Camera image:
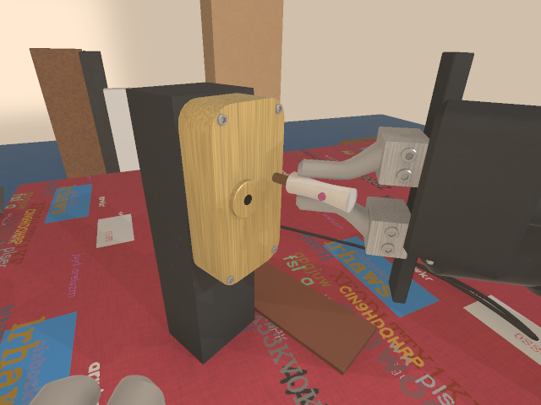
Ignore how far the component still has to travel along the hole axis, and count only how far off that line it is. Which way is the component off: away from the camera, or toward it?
away

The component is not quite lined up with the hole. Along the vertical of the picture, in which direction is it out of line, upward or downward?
Upward
